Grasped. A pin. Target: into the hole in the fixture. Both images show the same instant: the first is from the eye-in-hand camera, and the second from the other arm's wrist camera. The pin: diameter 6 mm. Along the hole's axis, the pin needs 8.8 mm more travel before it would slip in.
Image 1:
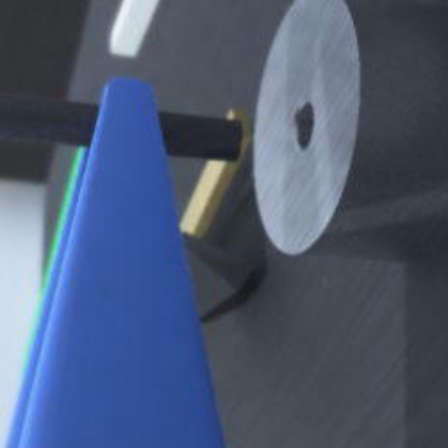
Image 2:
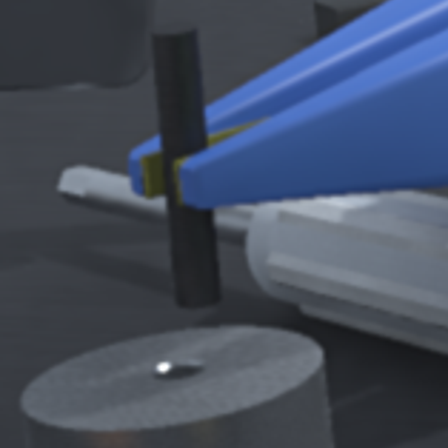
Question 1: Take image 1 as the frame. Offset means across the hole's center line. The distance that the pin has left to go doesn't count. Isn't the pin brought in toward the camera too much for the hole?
No
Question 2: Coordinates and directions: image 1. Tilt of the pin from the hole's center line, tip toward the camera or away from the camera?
toward
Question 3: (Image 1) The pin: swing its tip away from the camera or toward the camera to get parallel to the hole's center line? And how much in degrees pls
away, 5°
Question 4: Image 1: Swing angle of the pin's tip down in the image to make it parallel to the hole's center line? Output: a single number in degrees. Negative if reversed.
1
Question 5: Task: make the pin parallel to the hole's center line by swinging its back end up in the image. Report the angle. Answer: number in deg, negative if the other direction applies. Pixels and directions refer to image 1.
1
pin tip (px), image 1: (237, 141)
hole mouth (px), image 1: (303, 125)
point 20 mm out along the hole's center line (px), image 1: (164, 107)
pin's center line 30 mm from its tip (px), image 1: (17, 117)
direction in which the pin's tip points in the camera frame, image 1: [0.98, 0.12, 0.16]
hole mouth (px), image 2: (179, 370)
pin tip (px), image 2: (198, 300)
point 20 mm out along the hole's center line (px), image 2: (160, 214)
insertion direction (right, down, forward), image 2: [0.12, 0.99, 0.04]
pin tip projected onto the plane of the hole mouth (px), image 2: (206, 368)
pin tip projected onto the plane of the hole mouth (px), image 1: (296, 148)
